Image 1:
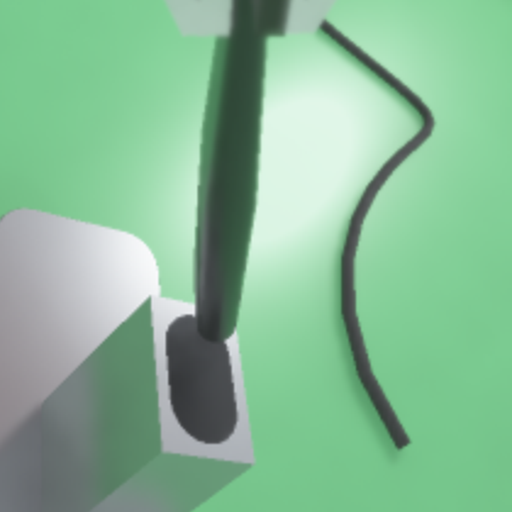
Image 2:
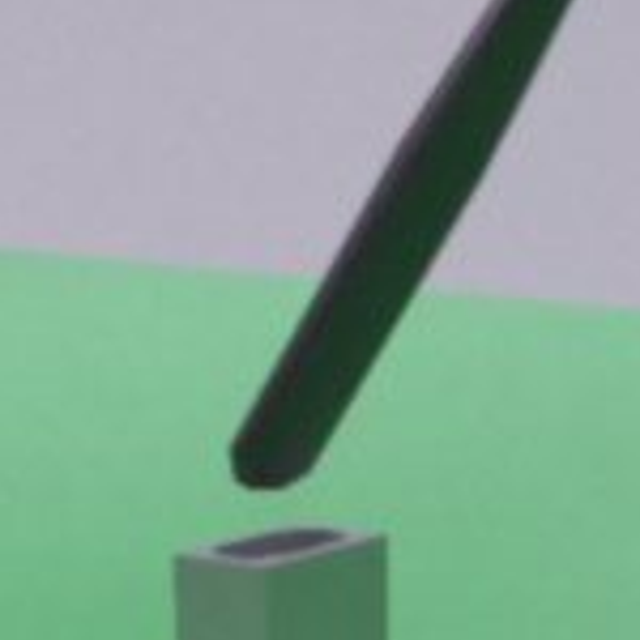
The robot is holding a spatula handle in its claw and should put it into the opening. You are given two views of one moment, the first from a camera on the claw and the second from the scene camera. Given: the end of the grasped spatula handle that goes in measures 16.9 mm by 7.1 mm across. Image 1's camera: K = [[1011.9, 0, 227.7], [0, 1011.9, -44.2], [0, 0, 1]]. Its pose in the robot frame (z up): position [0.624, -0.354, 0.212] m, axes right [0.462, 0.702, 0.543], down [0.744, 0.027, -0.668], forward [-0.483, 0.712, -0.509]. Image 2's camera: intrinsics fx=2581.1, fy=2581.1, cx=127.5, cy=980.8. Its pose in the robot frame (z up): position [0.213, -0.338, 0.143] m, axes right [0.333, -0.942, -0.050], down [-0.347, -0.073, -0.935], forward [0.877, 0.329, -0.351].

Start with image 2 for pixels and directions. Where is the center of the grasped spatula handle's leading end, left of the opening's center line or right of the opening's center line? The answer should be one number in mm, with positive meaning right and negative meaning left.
-3.3
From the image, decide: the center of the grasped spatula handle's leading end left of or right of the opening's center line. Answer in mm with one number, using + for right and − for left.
-3.3
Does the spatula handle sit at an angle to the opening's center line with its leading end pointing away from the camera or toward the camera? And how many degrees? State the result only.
away, 14°
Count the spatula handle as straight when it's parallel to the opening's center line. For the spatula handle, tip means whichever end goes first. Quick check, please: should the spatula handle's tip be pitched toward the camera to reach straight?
Yes
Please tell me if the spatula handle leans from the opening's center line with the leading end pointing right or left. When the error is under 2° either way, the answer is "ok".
left
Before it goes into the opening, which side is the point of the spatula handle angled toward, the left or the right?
It's angled toward the left.
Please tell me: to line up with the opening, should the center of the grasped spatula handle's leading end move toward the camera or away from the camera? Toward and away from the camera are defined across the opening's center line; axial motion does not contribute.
away
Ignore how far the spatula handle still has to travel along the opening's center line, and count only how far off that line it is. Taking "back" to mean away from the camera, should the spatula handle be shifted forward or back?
back
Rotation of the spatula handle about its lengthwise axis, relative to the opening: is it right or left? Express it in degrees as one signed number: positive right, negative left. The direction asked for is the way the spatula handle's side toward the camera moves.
0
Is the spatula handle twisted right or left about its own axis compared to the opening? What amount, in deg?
0°
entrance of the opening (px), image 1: (201, 376)
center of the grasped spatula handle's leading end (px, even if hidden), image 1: (213, 301)
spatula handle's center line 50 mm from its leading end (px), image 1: (227, 176)
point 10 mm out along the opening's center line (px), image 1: (231, 350)
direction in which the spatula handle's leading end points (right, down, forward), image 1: [-0.05, 0.62, 0.78]
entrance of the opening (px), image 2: (280, 543)
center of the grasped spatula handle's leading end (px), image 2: (257, 482)
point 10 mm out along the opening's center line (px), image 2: (278, 477)
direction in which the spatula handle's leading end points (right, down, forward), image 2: [-0.45, 0.72, 0.52]
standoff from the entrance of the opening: 10.8 mm
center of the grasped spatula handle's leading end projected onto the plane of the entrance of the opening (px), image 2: (259, 554)
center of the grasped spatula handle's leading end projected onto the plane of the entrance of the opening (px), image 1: (182, 330)
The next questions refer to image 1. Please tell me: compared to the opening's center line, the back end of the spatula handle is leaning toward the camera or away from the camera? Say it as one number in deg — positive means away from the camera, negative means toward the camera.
-31
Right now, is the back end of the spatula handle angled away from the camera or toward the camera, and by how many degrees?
Toward the camera, 31 degrees
